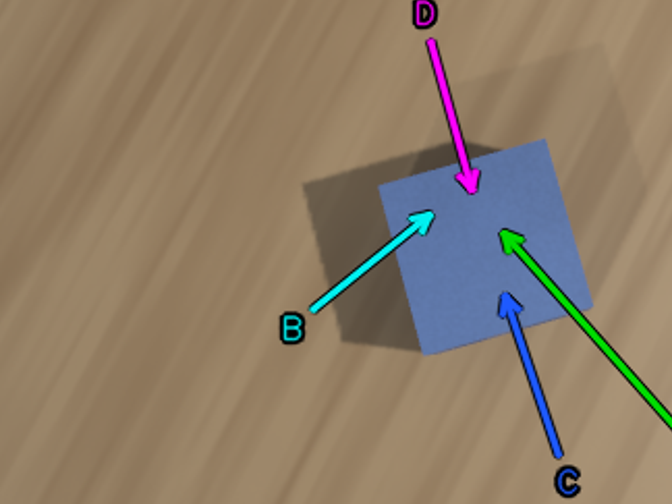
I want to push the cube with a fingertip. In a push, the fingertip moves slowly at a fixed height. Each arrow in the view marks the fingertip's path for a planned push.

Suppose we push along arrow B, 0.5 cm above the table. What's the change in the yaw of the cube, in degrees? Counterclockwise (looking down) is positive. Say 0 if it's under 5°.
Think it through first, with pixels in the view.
The push goes from (313, 309) to (429, 215).
In the view, it goes mostly right.
The center of mass is at (489, 251).
The push's line passes above the center of mass.
Pushing right, above the center of mass, turns it clockwise.
Answer: -27
